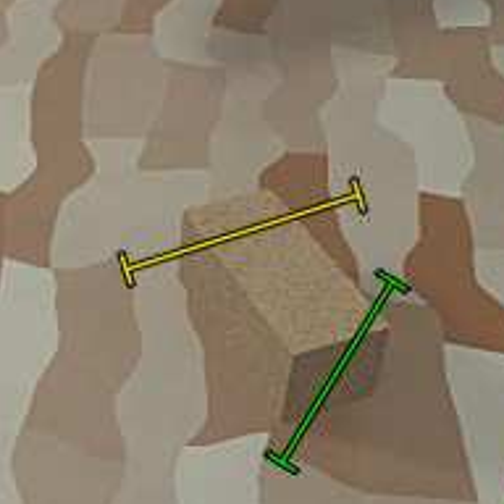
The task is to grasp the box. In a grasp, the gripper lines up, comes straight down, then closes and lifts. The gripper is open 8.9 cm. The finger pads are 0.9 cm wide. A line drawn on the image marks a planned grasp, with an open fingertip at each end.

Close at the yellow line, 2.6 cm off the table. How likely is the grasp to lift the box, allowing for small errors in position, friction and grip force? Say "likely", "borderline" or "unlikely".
likely
